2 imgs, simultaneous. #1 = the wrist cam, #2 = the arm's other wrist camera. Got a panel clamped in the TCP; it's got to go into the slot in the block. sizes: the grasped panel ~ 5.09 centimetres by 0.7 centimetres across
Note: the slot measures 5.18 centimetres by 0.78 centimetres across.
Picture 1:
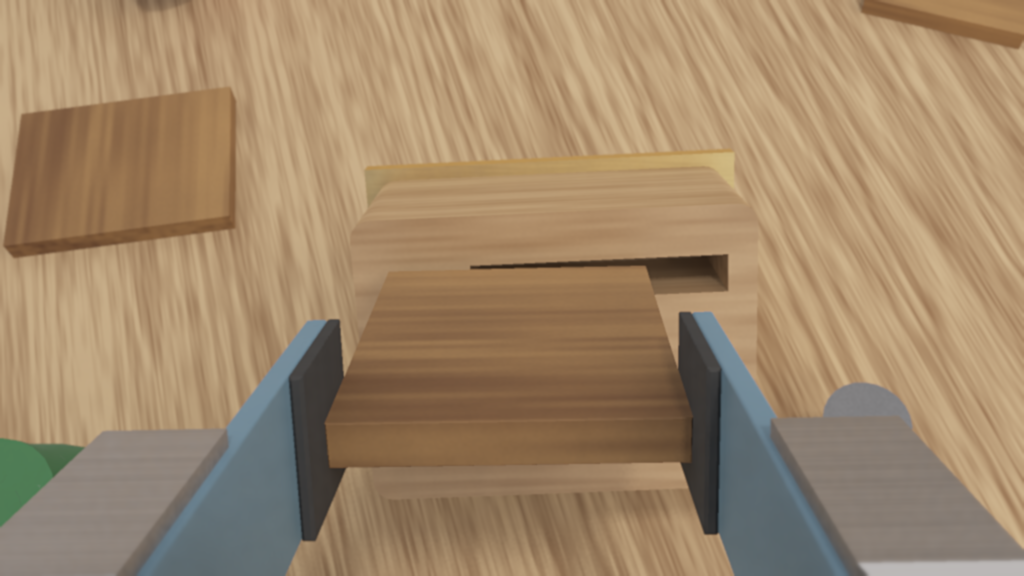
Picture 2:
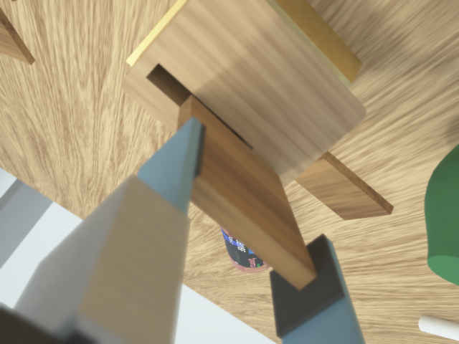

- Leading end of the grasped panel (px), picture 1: [517, 285]
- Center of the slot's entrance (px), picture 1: [599, 278]
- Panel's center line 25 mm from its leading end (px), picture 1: [514, 331]
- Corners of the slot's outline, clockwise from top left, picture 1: [469, 265], [728, 253], [728, 291], [472, 302]
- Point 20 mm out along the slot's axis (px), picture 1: [605, 308]
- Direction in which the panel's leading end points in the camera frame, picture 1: [0.02, -0.33, 0.94]
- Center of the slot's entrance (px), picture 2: [201, 114]
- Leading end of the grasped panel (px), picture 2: [231, 142]
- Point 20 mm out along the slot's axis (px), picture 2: [200, 132]
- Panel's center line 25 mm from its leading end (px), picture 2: [236, 168]
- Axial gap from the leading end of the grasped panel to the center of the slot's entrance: 2.6 mm
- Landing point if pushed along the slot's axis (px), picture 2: [231, 140]
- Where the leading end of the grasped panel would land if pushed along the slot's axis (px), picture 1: [517, 281]
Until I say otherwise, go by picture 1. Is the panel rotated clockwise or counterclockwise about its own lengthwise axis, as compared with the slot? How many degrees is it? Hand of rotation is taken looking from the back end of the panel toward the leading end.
1 degree clockwise
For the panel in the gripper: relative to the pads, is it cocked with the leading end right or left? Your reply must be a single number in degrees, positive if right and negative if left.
0
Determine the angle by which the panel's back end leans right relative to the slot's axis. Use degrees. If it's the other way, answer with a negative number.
0
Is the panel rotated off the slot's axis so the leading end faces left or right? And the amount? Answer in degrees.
0 degrees
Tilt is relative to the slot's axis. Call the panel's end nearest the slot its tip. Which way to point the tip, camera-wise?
Away from the camera.
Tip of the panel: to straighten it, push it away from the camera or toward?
Away
